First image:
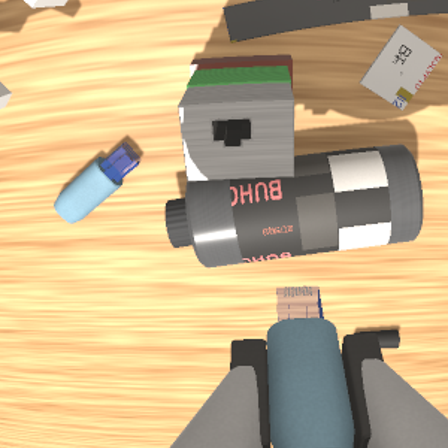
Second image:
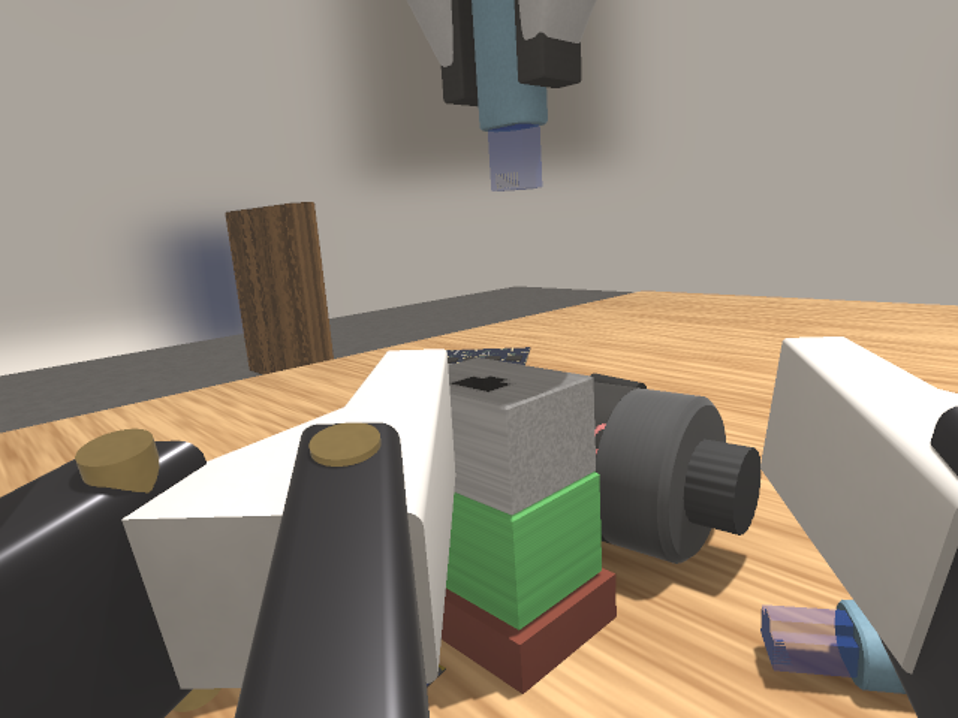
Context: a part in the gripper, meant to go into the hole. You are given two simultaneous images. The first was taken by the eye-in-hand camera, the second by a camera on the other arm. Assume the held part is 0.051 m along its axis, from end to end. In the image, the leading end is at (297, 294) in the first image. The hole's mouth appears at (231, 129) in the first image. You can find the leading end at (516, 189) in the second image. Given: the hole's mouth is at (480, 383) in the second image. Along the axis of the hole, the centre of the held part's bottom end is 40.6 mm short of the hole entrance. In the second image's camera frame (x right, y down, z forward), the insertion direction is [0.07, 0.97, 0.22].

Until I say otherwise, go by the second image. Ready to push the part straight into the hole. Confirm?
No. Shift the part 11.1 mm left and 36.2 mm to the near side. Then guide it straight in.
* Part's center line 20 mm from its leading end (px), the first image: (303, 349)
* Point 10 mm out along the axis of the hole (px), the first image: (230, 141)
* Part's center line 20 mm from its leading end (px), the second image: (512, 105)
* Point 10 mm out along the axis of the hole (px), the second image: (476, 337)
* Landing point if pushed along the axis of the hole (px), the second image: (524, 346)
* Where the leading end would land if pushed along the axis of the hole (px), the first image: (288, 217)
